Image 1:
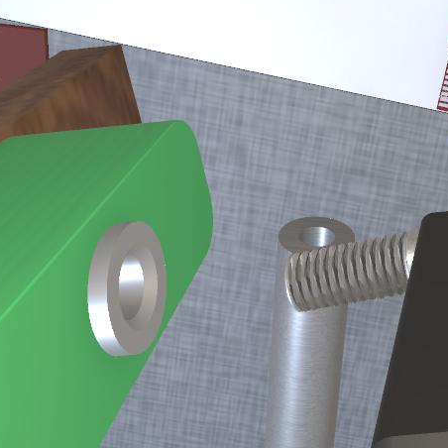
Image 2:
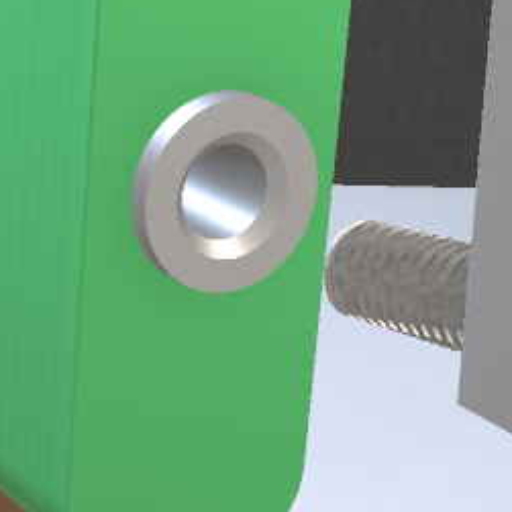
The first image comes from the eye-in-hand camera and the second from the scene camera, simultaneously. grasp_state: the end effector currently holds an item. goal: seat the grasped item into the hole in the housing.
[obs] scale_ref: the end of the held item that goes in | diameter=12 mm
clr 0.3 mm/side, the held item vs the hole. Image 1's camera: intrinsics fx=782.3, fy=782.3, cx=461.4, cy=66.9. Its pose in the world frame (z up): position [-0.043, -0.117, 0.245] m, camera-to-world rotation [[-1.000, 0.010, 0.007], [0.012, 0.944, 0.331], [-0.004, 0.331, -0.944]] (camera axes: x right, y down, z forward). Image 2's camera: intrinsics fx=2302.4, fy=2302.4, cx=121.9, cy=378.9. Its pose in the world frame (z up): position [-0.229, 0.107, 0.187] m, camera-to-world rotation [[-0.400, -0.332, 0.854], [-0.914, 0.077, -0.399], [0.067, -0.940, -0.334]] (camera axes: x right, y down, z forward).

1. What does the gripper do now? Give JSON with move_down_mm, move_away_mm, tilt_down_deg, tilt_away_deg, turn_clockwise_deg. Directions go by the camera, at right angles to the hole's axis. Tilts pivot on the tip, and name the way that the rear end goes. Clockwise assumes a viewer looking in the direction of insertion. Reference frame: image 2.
{"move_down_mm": -1.0, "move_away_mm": 2.2, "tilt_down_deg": 8, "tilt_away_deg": -6, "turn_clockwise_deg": 0}
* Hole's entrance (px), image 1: (139,286)
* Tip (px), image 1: (296,282)
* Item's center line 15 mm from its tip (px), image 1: (367,269)
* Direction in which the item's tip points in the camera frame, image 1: [-0.96, 0.21, 0.16]
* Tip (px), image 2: (358,267)
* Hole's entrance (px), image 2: (233,196)
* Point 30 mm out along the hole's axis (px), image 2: (368,262)
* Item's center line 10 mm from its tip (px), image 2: (420,284)
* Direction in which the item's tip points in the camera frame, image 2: [-0.61, -0.23, 0.76]
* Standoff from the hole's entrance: 31.5 mm
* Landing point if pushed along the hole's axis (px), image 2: (217,196)
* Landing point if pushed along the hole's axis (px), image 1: (141,296)
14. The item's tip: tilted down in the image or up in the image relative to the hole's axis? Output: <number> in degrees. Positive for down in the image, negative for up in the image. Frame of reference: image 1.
4.6
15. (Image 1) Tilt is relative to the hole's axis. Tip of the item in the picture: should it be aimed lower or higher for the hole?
higher
